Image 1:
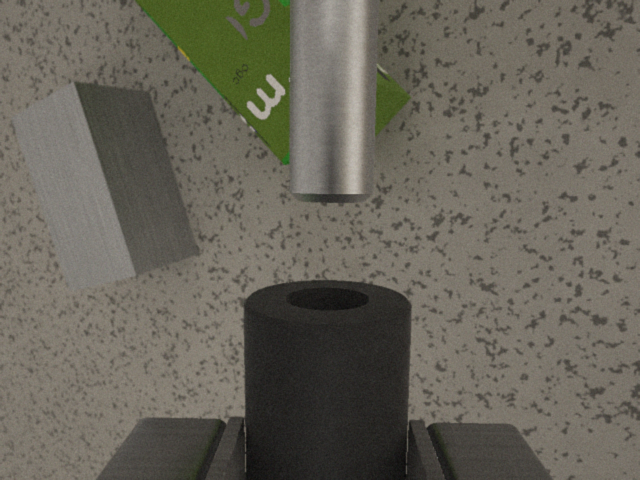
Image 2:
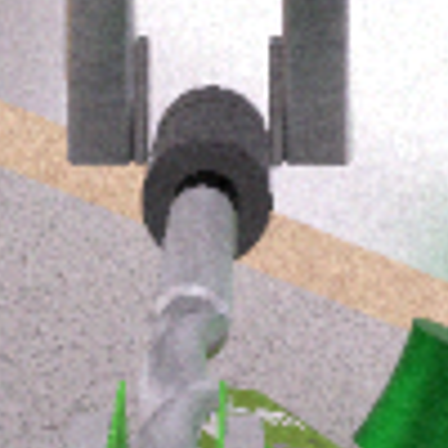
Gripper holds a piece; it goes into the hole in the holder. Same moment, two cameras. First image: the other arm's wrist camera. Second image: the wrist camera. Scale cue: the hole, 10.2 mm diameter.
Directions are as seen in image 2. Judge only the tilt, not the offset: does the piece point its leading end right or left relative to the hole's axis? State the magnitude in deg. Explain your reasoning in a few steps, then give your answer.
Leading end at (202,217)
50 mm back along its center line: (189,329)
If it were straight, that would be at (191,328)
The difference has a component of 2.3 px left
At about 8.63 px/mm, that's 2.3 / 8.63 = 0.3 mm
Its back end leans asin(0.3 / 50) = 0° that way
Answer: 0 degrees
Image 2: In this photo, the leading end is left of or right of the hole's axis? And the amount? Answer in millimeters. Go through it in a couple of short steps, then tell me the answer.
Leading end at (202,217), hole at (206,203)
Gap along the axis ≈ 11.6 mm
Pushed straight in, it lands at (204,197)
Its miss has a component of 2.0 px left
Scale that way ≈ 6.65 px/mm
Offset = 2.0 / 6.65 = 0.3 mm
Answer: left, 0.3 mm
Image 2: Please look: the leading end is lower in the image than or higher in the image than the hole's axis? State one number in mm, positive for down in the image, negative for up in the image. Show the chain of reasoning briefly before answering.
Leading end at (202,217), hole at (206,203)
Gap along the axis ≈ 11.6 mm
Pushed straight in, it lands at (204,197)
Its miss has a component of 5.2 px up in the image
Scale that way ≈ 6.51 px/mm
Offset = 5.2 / 6.51 = 0.8 mm
Answer: -0.8
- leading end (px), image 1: (331,201)
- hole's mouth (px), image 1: (327,297)
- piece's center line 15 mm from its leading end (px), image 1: (333,64)
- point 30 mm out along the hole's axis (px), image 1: (330,34)
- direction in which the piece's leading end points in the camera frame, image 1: [-0.01, 0.99, 0.13]
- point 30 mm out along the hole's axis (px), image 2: (201,258)
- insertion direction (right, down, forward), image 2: [0.04, -0.11, 0.99]
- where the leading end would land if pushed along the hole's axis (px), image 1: (329,299)
